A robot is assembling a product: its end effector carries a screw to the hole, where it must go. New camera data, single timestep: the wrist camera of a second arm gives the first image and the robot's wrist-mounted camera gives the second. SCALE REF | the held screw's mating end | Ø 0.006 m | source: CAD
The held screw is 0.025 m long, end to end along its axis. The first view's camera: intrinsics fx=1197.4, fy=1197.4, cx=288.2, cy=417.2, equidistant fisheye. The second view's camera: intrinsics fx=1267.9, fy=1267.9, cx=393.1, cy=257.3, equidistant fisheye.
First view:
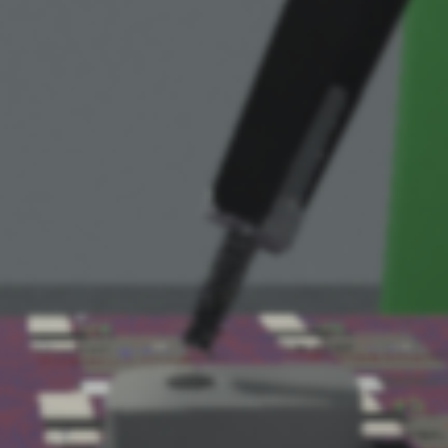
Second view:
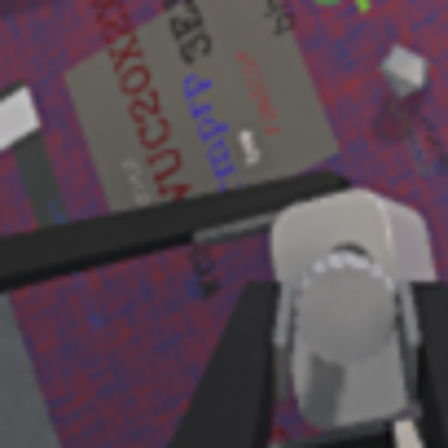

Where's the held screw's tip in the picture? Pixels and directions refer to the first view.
(194, 349)
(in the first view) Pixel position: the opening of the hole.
(193, 380)
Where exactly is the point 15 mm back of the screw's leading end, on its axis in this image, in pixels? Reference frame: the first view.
(235, 255)
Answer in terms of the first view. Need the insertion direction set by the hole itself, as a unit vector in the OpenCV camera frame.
[0.01, 0.95, 0.33]
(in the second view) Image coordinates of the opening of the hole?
(347, 269)
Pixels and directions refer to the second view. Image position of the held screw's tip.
(345, 267)
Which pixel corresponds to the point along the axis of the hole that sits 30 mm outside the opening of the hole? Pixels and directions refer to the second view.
(263, 250)
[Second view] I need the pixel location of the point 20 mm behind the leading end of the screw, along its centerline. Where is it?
(345, 305)
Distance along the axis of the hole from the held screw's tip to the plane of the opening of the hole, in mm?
4 mm
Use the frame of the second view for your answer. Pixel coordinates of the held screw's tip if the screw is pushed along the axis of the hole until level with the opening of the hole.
(355, 270)
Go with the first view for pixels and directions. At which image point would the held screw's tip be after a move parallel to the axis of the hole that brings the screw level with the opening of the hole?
(195, 378)
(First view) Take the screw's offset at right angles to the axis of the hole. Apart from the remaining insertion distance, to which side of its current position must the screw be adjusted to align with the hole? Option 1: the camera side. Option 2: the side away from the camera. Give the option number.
1
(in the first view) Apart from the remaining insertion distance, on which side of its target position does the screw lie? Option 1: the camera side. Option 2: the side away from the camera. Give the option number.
2
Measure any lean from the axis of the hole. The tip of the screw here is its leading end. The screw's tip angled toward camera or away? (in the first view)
toward
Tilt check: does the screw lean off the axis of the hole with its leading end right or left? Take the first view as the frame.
Left
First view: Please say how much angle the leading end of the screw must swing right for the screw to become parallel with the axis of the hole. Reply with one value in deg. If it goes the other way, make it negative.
25.1
